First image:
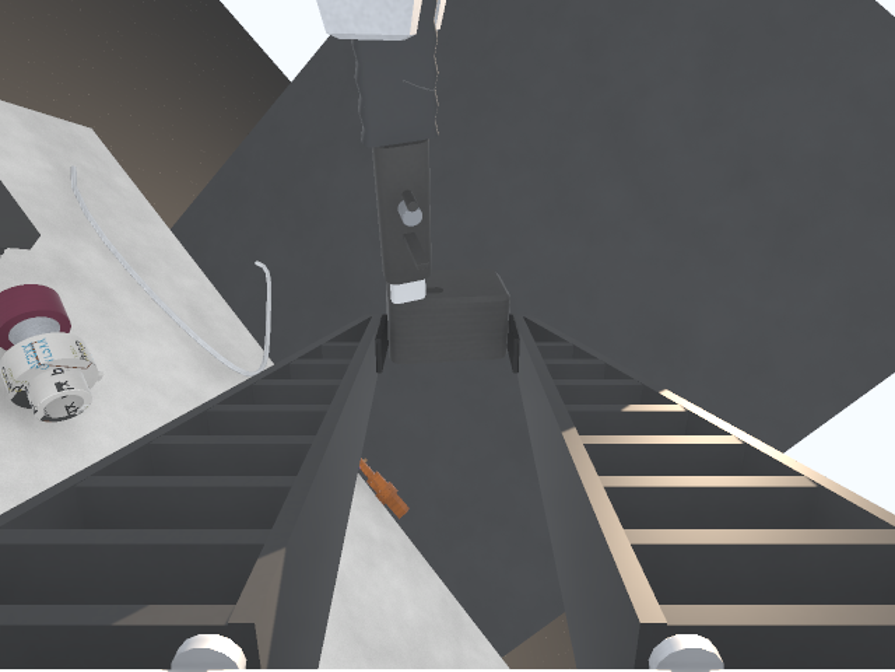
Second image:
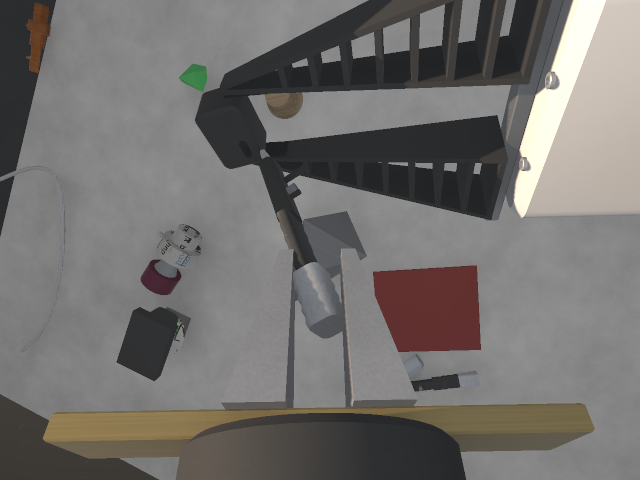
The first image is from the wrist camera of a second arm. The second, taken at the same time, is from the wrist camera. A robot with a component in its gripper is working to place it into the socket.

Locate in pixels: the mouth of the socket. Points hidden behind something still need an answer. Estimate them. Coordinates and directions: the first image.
[425, 290]

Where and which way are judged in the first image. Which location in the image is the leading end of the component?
[408, 298]

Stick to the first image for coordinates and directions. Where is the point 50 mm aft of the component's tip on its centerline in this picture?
[396, 65]

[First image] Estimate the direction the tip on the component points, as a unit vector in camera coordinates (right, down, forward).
[0.00, 0.71, 0.70]

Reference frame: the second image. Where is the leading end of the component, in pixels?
[266, 155]

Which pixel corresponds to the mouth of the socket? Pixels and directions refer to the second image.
[245, 149]

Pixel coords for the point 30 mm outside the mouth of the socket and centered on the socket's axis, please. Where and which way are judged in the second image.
[237, 204]

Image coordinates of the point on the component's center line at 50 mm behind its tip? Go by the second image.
[300, 247]

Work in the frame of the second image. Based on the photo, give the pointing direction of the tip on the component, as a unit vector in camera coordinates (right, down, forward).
[-0.31, -0.73, 0.61]

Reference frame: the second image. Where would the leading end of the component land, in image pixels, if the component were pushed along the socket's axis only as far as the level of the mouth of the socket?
[266, 153]

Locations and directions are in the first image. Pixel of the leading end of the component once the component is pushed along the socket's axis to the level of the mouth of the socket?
[408, 304]

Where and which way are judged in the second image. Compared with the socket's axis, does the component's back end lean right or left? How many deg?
right, 16.0°

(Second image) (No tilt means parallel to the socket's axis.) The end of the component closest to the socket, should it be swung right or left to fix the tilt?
It should be swung right.

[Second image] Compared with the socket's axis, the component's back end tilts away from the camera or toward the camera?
toward

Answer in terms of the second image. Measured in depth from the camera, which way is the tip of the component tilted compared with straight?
Away from the camera

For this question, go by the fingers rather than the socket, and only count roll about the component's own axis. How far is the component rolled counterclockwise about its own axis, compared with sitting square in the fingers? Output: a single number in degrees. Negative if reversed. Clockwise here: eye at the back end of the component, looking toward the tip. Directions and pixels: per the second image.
27.5

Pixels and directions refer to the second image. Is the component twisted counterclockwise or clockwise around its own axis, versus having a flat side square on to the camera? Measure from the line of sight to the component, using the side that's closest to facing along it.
counterclockwise

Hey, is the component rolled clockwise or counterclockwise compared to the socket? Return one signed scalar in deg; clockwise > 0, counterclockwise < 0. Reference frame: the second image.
-10.1

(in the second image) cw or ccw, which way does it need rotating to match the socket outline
cw
